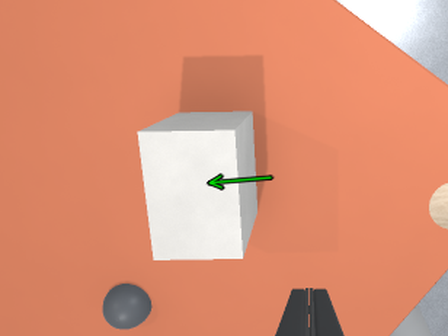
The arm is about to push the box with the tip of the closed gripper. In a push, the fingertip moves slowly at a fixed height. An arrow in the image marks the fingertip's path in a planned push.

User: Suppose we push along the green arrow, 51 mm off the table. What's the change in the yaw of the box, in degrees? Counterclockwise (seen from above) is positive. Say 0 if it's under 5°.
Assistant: 0
